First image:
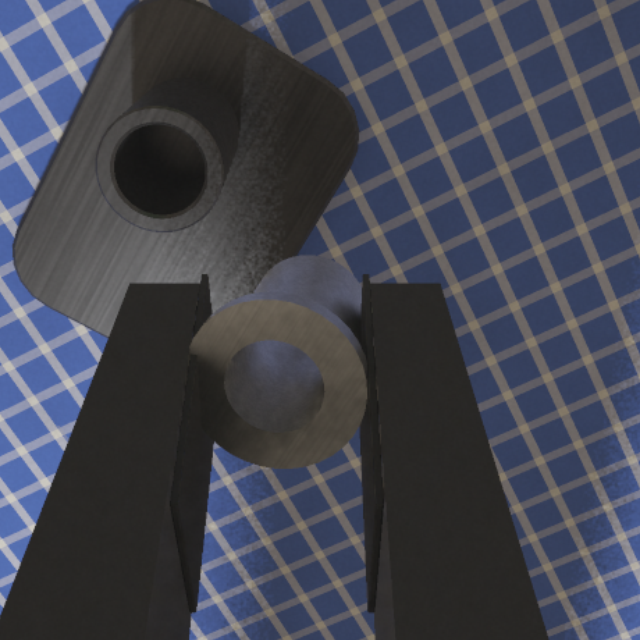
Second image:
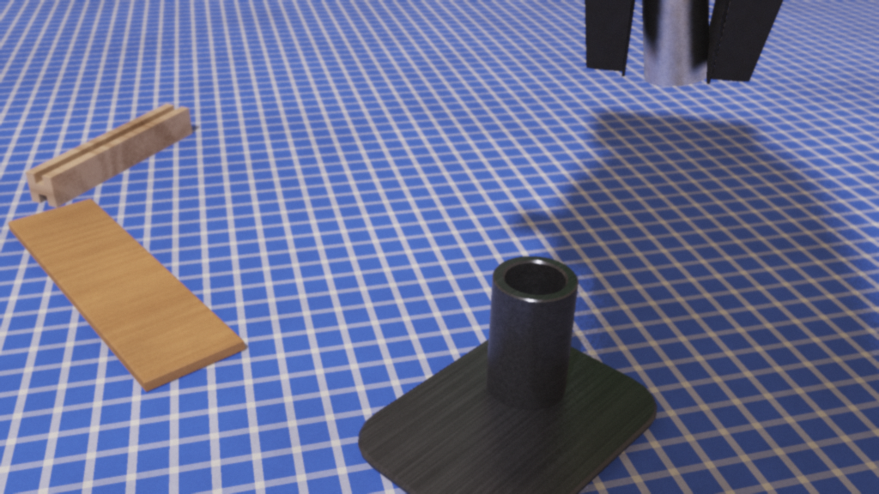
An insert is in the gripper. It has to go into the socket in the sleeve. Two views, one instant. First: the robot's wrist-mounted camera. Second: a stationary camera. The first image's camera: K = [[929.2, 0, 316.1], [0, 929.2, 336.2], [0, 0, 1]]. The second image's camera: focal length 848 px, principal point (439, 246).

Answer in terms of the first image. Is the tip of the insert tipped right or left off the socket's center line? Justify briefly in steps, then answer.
Tip at (310, 309)
10 mm back along its center line: (293, 345)
If it were straight, that would be at (310, 346)
The difference has a component of 16.5 px left
At about 9.98 px/mm, that's 16.5 / 9.98 = 1.7 mm
Its tail end leans asin(1.7 / 10) = 10° that way, so its tip points right
Final answer: Right

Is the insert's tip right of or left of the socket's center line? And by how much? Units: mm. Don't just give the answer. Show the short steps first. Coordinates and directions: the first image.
Tip at (310, 309), socket at (159, 171)
Gap along the axis ≈ 53.9 mm
Pushed straight in, it lands at (312, 189)
Its miss has a component of 152.9 px right
Scale that way ≈ 6.15 px/mm
Offset = 152.9 / 6.15 = 24.9 mm
Final answer: Right, 24.9 mm

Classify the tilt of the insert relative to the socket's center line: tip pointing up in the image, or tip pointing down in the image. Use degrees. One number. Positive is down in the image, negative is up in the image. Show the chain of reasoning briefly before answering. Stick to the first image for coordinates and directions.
Tip at (310, 309)
10 mm back along its center line: (293, 345)
If it were straight, that would be at (310, 346)
The difference has a component of 0.0 px up in the image
At about 9.15 px/mm, that's 0.0 / 9.15 = 0.0 mm
Its tail end leans asin(0.0 / 10) = 0° that way
Final answer: 0

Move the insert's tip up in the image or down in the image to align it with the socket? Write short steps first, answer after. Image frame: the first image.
Tip at (310, 309), socket at (159, 171)
Gap along the axis ≈ 53.9 mm
Pushed straight in, it lands at (312, 189)
Its miss has a component of 18.5 px down in the image
Scale that way ≈ 6.06 px/mm
Offset = 18.5 / 6.06 = 3.1 mm
Final answer: Up

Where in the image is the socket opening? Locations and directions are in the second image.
(535, 276)

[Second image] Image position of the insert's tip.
(676, 76)

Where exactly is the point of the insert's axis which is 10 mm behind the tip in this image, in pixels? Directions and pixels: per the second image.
(675, 27)

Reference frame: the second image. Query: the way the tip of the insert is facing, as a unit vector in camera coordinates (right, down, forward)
[0.14, 0.87, 0.47]

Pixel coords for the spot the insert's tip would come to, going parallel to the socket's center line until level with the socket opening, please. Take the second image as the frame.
(639, 297)

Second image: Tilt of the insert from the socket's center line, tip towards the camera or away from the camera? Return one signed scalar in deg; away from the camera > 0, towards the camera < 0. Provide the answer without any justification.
0

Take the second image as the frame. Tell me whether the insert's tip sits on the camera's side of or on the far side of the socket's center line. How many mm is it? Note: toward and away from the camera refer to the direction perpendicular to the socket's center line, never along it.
Camera's side, 3.1 mm

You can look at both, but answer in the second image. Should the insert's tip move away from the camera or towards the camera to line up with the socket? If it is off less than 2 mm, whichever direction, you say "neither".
Away
